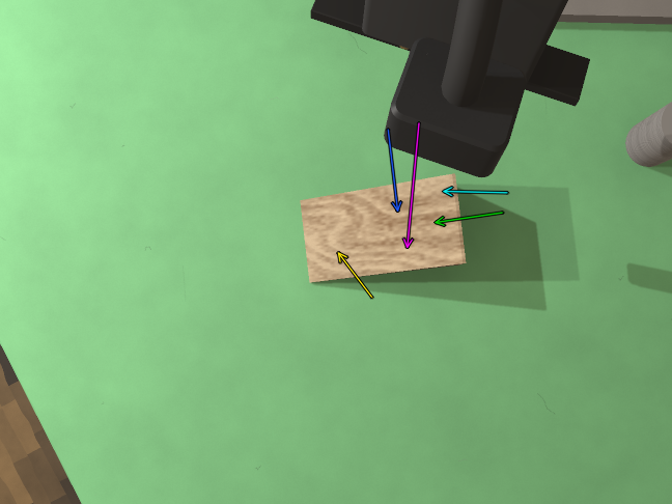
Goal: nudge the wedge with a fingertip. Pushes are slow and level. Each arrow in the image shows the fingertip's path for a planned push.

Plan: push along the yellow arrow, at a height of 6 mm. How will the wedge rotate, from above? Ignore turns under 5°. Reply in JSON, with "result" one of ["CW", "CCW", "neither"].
{"result": "CW"}
